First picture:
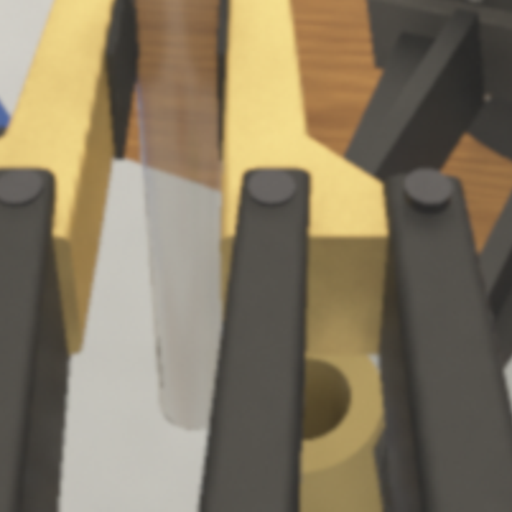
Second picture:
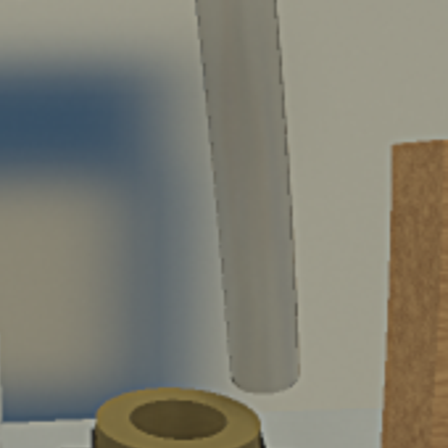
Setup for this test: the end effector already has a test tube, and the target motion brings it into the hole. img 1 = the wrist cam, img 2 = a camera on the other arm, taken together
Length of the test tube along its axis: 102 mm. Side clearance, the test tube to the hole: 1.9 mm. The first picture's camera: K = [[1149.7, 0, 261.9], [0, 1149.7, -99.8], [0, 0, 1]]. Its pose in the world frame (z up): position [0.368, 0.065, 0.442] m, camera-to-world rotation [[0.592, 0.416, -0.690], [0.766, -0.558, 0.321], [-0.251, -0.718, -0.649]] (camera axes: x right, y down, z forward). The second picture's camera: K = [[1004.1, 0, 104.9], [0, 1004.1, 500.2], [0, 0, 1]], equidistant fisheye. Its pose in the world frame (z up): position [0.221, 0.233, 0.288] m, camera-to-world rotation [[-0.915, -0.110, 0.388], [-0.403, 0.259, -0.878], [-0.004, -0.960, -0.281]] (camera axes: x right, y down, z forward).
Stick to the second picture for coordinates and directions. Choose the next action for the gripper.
Tilt the test tube's rear end 7° right and 6° away from the camera, pivoting on its tip. Move the test tube 13.7 mm left and 11.9 mm towards the camera. Then push it straight in.
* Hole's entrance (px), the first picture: (305,398)
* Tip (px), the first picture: (195,401)
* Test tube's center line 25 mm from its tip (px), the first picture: (190,299)
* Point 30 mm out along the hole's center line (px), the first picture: (277,275)
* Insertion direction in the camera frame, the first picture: [0.16, 0.85, 0.50]
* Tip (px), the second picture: (265,379)
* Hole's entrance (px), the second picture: (178,418)
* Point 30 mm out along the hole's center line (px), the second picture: (187,234)
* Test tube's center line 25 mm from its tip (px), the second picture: (256,238)
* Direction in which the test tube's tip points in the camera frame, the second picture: [0.13, 0.83, 0.54]
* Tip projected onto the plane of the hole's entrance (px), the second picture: (263,396)
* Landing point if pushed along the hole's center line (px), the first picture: (198,413)
